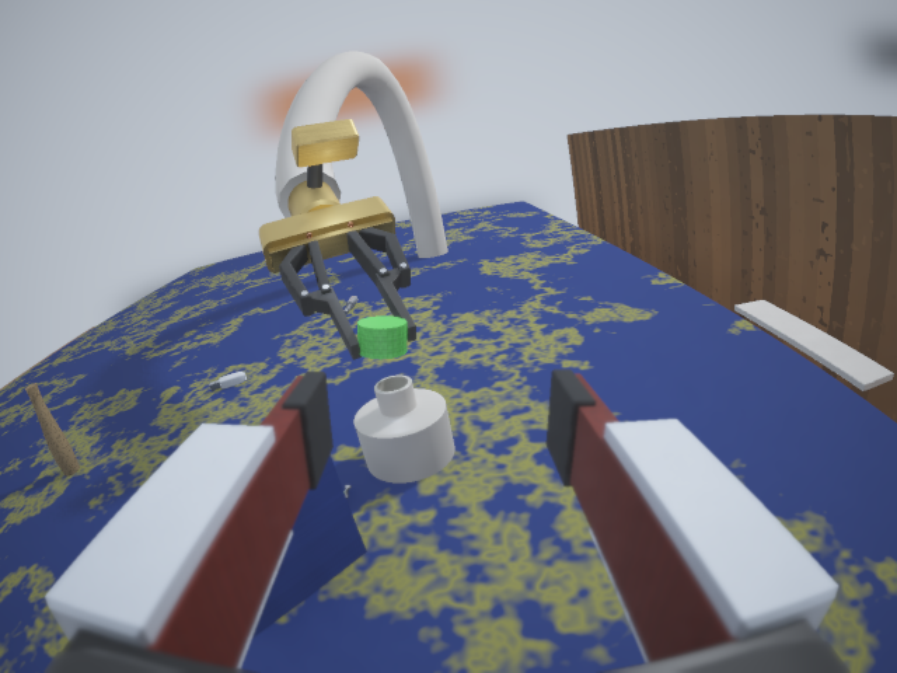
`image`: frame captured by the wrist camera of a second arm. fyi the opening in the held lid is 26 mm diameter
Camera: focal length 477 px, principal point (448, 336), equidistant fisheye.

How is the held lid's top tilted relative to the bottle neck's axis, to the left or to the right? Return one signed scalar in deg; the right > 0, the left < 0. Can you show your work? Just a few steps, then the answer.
Lower end at (382, 351)
10 mm back along its center line: (382, 335)
If it were straight, that would be at (379, 336)
The difference has a component of 3.2 px to the right
At about 1.64 px/mm, that's 3.2 / 1.64 = 2.0 mm
Its top leans asin(2.0 / 10) = 12° that way, so its lower end points to the left
=> 12

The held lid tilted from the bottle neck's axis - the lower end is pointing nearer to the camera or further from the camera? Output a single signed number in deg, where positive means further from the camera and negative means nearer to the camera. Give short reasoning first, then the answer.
If it were straight, the held lid would be seen about 69° from end-on
It's seen about 72° from end-on
Its top leans 72 - 69 = 3° further from the camera, so its lower end points nearer to the camera
=> -3

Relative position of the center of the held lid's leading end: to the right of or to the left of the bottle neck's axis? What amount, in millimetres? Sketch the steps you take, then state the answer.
Lower end at (382, 351), bottle neck at (392, 383)
Gap along the axis ≈ 20.5 mm
Pushed straight on, it lands at (389, 380)
Its miss has a component of 2.0 px to the left
Scale that way ≈ 1.59 px/mm
Offset = 2.0 / 1.59 = 1.3 mm
=> 1.3 mm left

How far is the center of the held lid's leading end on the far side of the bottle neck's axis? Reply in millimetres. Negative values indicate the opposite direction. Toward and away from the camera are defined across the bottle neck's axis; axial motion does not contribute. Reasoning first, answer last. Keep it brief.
Lower end at (382, 351), bottle neck at (392, 383)
Gap along the axis ≈ 20.5 mm
Pushed straight on, it lands at (389, 380)
Its miss has a component of 3.6 px further from the camera
Scale that way ≈ 0.68 px/mm
Offset = 3.6 / 0.68 = 5.3 mm
=> 5.3

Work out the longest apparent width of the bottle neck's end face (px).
37

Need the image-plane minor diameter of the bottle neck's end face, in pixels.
16

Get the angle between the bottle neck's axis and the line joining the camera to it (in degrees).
65

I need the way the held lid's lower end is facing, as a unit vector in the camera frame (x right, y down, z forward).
[-0.02, 0.96, 0.28]
